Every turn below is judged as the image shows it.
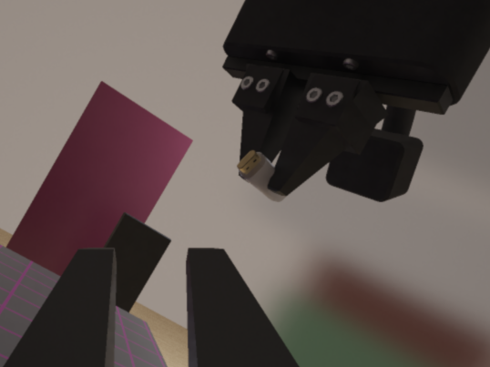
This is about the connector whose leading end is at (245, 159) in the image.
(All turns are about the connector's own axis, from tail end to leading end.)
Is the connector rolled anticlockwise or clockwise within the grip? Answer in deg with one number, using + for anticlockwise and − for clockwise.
-20
